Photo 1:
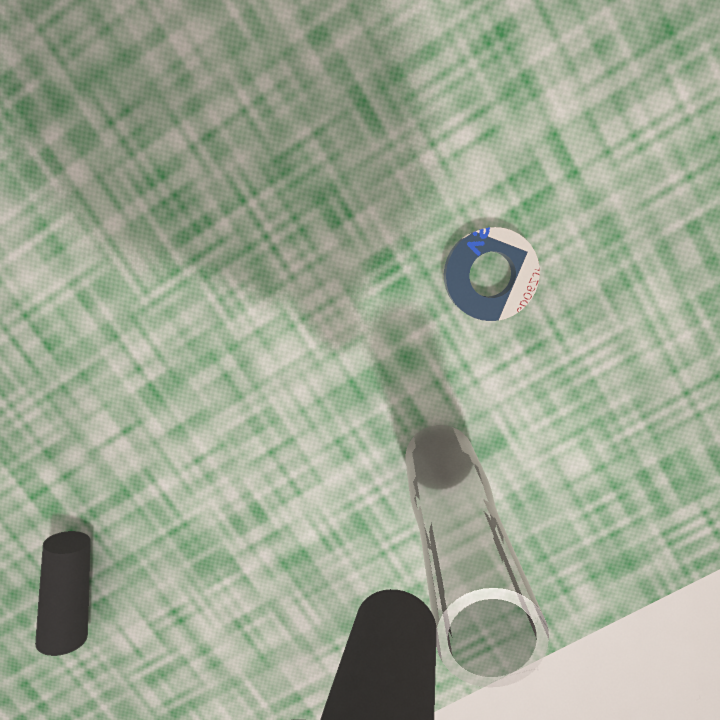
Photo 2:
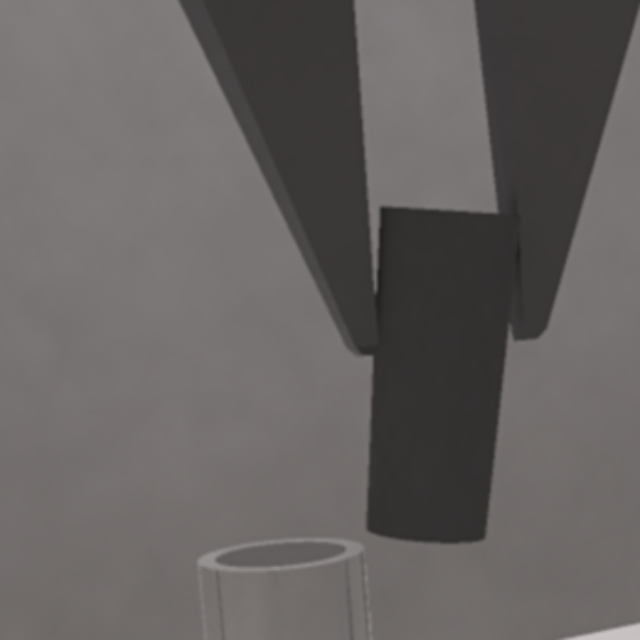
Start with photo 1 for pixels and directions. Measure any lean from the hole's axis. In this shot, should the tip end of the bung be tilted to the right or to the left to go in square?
It should be tilted to the left.

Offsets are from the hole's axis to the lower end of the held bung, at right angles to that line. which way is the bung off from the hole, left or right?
left

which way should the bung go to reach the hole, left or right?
right

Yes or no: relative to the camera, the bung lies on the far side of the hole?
No

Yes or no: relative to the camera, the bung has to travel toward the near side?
No

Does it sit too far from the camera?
No.

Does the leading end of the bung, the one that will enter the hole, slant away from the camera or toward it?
away
